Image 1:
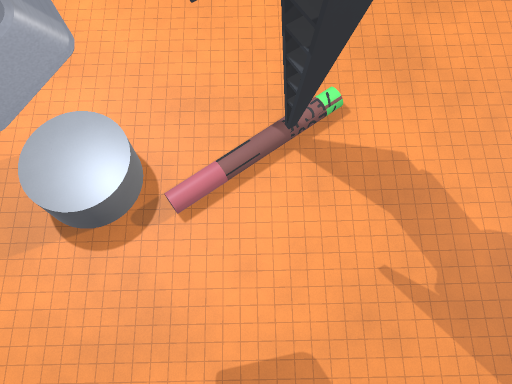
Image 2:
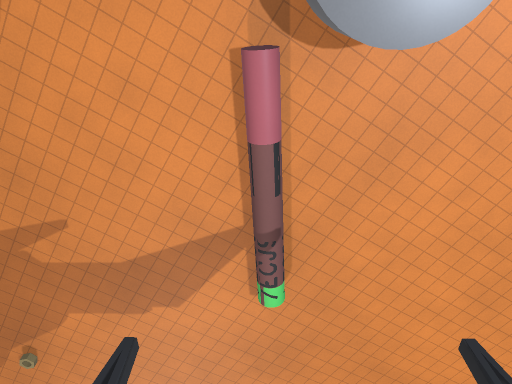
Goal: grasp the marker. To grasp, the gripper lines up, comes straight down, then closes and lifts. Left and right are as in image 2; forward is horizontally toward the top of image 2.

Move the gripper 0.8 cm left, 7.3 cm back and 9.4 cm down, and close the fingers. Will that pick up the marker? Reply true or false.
true

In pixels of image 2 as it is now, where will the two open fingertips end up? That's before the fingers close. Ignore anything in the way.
(190, 294) and (336, 294)

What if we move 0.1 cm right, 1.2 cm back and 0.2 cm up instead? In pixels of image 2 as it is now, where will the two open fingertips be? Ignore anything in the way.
(146, 375) and (455, 376)
